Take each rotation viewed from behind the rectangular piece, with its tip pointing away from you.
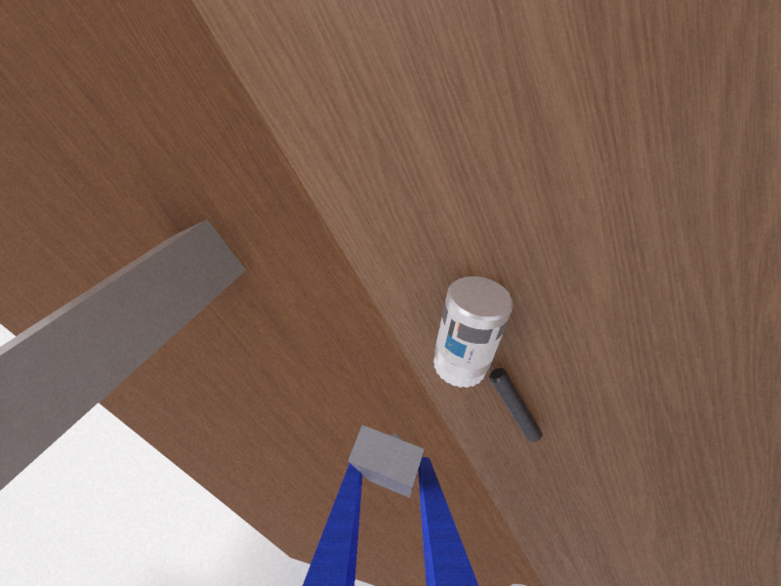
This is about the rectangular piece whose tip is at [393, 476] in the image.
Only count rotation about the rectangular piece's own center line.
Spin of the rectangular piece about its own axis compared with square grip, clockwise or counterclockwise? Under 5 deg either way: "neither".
Clockwise
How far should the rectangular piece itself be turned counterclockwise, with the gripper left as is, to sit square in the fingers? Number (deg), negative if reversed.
21
